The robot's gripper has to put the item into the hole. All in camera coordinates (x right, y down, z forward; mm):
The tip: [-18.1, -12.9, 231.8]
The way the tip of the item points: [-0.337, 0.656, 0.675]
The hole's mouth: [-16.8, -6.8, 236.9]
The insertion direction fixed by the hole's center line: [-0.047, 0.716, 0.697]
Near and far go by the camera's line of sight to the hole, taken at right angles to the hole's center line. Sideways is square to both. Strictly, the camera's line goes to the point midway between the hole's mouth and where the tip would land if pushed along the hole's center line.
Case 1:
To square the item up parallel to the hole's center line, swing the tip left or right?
Right
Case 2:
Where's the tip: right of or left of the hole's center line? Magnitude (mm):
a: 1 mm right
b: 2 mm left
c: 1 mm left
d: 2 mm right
b
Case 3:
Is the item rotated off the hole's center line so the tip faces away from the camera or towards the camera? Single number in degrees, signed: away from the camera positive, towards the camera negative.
+2.6
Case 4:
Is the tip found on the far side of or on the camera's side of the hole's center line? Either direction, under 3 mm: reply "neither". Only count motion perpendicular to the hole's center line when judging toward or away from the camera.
neither
